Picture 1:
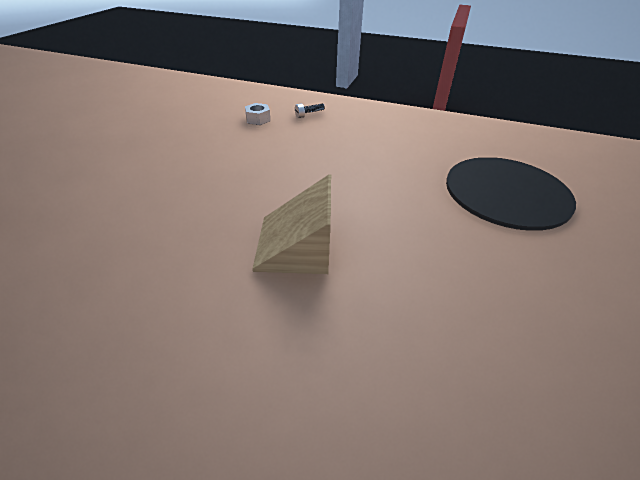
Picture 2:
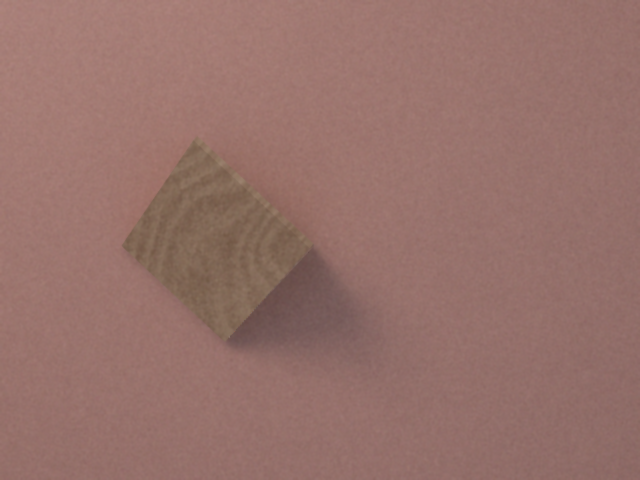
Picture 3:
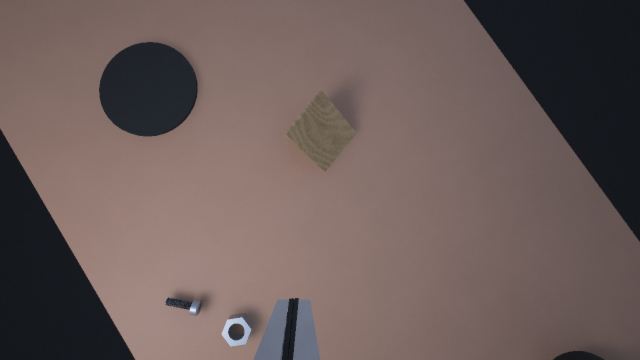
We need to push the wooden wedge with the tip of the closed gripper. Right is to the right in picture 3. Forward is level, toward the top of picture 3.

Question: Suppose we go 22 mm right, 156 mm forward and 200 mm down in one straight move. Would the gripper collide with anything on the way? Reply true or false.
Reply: true
